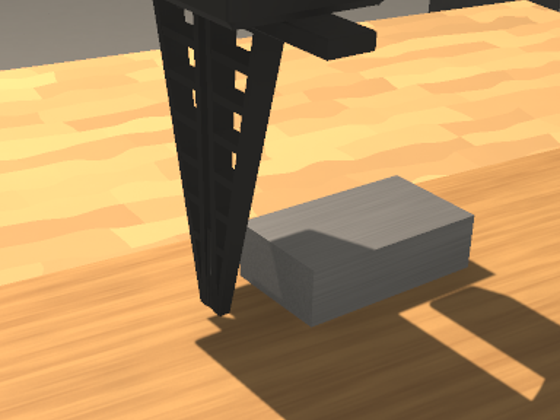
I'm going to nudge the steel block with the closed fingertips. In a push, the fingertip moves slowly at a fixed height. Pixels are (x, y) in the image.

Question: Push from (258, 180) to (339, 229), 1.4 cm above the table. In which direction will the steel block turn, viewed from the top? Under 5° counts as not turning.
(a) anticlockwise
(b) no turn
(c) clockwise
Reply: b
